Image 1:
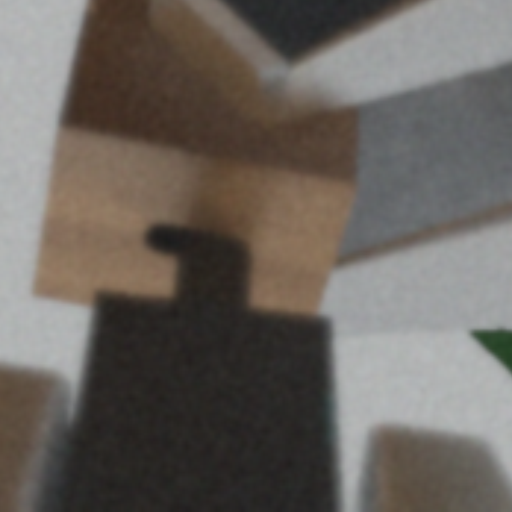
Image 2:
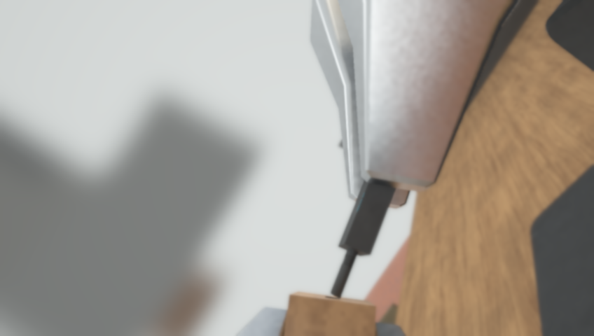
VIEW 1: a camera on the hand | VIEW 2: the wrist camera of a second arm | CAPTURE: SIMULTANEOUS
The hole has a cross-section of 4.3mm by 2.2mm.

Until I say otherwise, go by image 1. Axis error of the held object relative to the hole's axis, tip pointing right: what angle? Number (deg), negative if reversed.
-1
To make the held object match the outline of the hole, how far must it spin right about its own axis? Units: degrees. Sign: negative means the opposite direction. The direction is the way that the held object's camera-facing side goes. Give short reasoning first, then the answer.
Across its tip, its midline runs from [177, 245] to [252, 254]
Matched to the hole, that would run from [178, 242] to [251, 257]
So it's rolled about 5° left
Answer: 5
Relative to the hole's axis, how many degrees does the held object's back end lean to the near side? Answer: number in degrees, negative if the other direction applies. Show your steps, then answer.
If it were straight, the held object would be seen about 49° from end-on
It's seen about 32° from end-on
Its back end leans 49 - 32 = 17° to the near side, so its tip points to the far side
Answer: 17
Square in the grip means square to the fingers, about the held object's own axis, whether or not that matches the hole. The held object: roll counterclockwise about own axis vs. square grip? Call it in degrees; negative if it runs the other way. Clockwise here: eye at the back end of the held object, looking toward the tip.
1
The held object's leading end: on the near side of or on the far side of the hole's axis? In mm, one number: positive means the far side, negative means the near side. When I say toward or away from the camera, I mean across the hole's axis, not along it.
-0.3
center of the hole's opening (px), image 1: [186, 243]
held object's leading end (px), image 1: [214, 249]
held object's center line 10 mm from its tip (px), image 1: [207, 373]
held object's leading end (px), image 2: [335, 295]
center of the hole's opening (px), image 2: [332, 297]
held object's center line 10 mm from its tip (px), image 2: [357, 238]
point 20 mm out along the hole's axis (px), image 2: [343, 180]
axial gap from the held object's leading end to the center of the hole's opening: 0.4 mm
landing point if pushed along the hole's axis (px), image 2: [334, 298]
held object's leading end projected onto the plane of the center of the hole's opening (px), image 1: [215, 243]
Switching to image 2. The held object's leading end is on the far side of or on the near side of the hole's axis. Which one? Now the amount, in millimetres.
1.4 mm to the near side
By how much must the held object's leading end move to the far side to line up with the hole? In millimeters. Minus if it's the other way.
1.4
